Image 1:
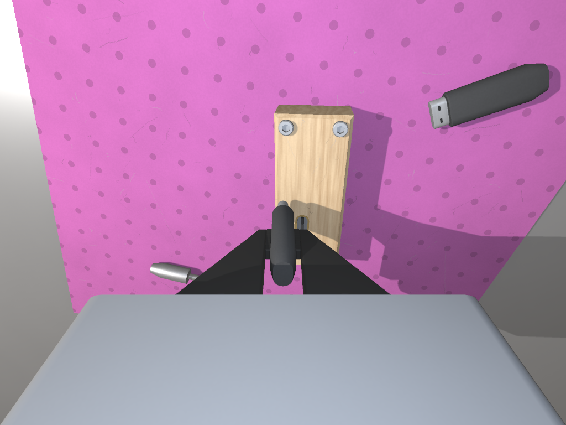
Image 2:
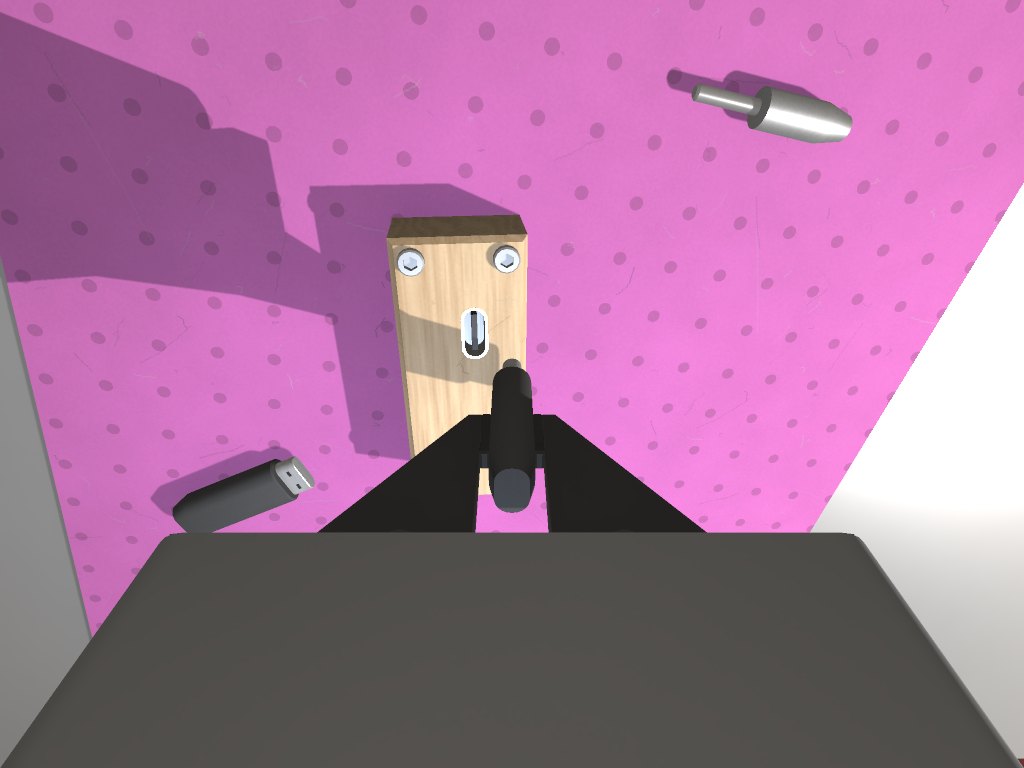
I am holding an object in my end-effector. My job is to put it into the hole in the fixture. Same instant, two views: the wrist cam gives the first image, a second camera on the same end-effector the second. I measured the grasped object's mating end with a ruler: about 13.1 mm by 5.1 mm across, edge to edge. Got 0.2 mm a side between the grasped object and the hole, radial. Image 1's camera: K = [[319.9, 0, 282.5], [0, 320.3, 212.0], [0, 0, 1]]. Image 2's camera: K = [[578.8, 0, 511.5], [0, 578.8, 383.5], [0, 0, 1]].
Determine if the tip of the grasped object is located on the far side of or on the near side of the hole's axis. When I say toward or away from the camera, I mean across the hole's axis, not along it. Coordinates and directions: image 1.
near side
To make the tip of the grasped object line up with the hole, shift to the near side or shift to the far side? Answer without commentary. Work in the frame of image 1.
far side
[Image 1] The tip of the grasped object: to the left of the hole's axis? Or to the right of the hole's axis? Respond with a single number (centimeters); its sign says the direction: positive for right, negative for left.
-1.06
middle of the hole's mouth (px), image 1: (302, 227)
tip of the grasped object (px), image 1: (282, 212)
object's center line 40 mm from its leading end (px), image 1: (282, 264)
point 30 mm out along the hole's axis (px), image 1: (298, 264)
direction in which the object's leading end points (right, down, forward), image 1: [0.00, -0.51, 0.86]
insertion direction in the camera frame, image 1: [0.10, -0.50, 0.86]
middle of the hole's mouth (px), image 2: (474, 333)
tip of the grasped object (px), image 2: (512, 379)
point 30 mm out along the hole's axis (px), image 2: (480, 392)
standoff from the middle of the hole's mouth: 0.50 cm
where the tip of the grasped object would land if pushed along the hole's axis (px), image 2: (510, 370)
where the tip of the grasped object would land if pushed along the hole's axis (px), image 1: (283, 207)
